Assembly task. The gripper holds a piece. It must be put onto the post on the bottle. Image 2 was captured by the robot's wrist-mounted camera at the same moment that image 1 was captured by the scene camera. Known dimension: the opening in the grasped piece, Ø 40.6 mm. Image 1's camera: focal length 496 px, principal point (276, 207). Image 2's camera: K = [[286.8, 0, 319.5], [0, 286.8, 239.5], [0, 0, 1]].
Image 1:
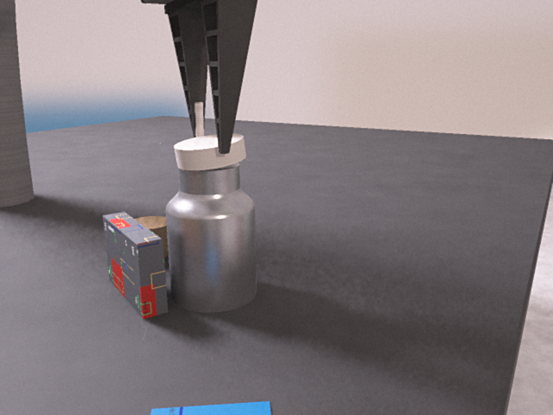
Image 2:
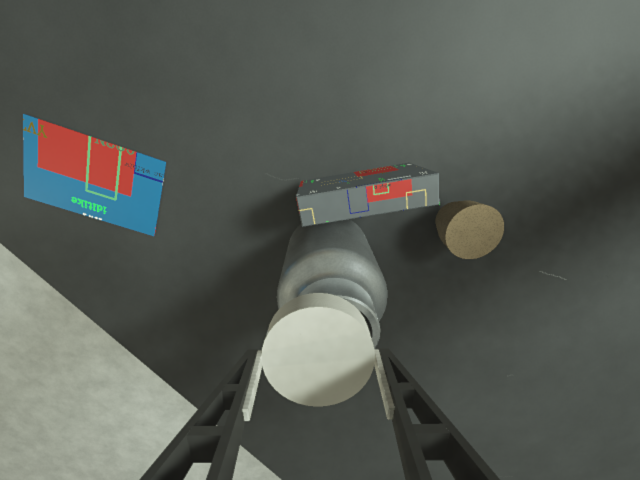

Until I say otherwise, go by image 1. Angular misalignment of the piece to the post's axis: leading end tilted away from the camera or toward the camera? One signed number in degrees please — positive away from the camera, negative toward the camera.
2

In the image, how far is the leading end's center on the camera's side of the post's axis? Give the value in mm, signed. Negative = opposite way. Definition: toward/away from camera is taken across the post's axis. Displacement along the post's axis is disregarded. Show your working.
Image 1: leading end at (212, 161), post at (209, 163)
Image 2: leading end at (318, 339), post at (335, 335)
Let g be the gap along the axis, d the offset away from image 1's camera, and s the offset to the right in image 1
s ≈ 2.1 mm
In image 1 it looks 1.5 mm out along the axis: 0.98 g + 0.19 d = 1.5
In image 2 it looks -7.4 mm across the axis (right is positive): 0.92 d - 0.38 s = -7.4
Solving: g = 2.9 mm, d = -7.2 mm
Answer: 7.2

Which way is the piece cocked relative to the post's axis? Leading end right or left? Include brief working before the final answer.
Leading end at (212, 161)
10 mm back along its center line: (209, 145)
If it were straight, that would be at (211, 145)
The difference has a component of 2.0 px left
At about 1.61 px/mm, that's 2.0 / 1.61 = 1.2 mm
Its rear end leans asin(1.2 / 10) = 7° that way, so its leading end points right
Answer: Right

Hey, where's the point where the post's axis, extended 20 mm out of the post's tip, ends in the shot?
(207, 132)

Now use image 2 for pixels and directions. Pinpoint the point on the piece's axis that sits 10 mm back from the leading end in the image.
(318, 354)

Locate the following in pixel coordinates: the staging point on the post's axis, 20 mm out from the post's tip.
(338, 371)

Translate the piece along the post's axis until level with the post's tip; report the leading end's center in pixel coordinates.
(318, 335)

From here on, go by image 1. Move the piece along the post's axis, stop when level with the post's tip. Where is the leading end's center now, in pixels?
(212, 165)
